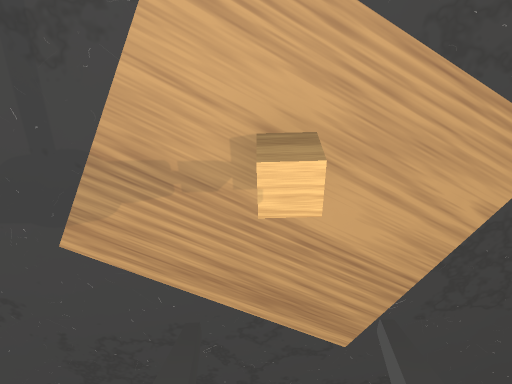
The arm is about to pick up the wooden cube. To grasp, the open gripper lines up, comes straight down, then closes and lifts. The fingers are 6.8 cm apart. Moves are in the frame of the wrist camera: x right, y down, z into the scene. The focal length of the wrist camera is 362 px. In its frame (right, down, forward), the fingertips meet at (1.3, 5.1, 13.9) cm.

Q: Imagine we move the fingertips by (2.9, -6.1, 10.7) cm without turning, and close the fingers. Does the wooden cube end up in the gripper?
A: No
